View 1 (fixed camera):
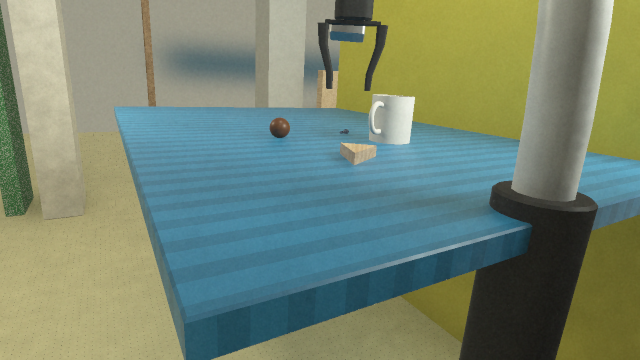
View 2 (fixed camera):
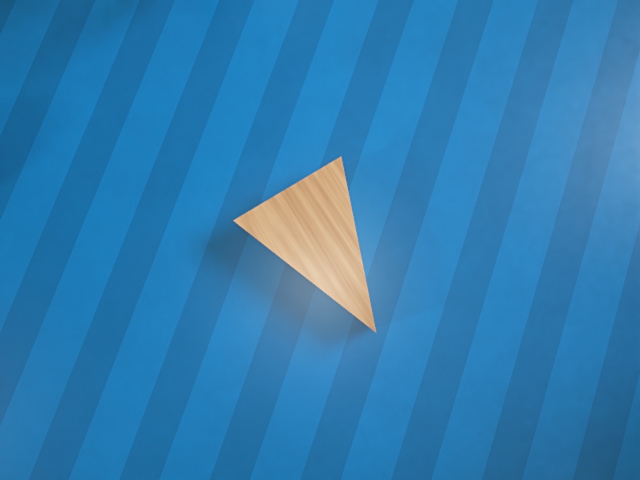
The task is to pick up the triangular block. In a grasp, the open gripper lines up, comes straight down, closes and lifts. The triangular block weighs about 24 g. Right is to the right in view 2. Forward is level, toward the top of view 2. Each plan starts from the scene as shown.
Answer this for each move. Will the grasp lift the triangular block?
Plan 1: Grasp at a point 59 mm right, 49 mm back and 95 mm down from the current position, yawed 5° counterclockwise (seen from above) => No.
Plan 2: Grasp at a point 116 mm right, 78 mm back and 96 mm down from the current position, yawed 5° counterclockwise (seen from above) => No.
